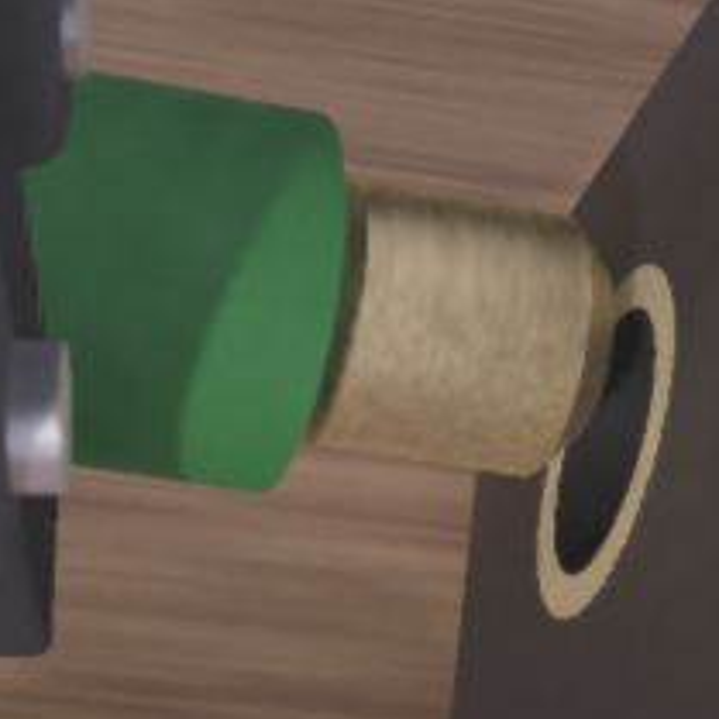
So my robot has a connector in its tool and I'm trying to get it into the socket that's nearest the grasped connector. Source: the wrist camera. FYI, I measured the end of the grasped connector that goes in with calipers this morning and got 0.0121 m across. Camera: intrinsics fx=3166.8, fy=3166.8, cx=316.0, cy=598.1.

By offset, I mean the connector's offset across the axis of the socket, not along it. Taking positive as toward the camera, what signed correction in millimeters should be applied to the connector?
+3 mm

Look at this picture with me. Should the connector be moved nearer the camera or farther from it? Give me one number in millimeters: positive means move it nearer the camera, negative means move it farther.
+3 mm

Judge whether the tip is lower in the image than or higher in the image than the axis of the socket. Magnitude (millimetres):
Higher, 4 mm

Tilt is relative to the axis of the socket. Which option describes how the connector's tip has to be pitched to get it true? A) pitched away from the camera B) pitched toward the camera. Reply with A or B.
B

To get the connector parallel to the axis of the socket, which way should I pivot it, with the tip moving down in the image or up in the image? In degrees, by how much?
Down, 5.4°

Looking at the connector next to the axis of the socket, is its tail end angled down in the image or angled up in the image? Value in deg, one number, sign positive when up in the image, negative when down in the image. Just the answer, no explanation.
-5.4
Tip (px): (579, 351)
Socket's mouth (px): (603, 441)
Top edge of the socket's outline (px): (640, 306)
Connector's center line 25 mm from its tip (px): (48, 263)
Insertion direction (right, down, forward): [0.95, 0.24, 0.20]
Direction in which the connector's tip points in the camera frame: [0.96, 0.13, 0.26]
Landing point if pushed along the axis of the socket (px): (610, 360)
